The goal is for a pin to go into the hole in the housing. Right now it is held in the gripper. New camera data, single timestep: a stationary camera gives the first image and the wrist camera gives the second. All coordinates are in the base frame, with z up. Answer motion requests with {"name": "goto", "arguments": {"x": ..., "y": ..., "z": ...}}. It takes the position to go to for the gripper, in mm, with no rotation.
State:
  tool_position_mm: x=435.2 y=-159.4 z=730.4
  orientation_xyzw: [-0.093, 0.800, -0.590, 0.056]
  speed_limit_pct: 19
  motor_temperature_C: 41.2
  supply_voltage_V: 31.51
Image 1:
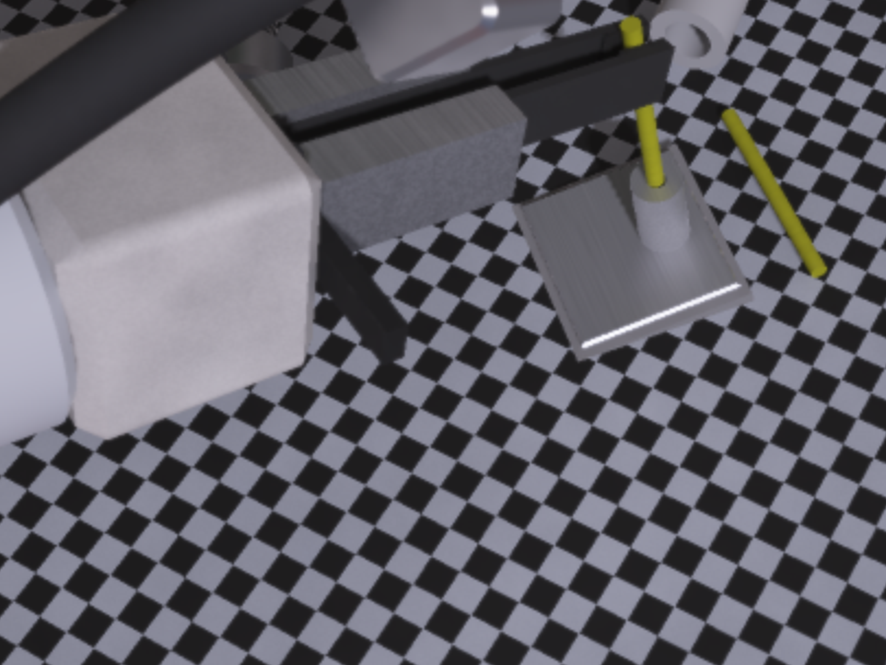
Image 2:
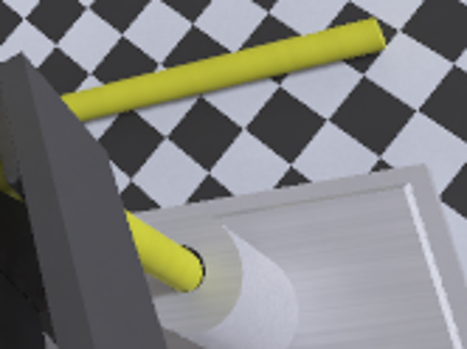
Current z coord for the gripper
730.4 mm

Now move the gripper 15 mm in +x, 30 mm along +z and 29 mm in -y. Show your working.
Now at x=435.2 y=-159.4 z=730.4
Move by x=15.0 y=-29.0 z=30.0
x: 435.2 + 15.0 = 450.2
y: -159.4 - 29.0 = -188.4
z: 730.4 + 30.0 = 760.4
So: {"name": "goto", "arguments": {"x": 450.2, "y": -188.4, "z": 760.4}}
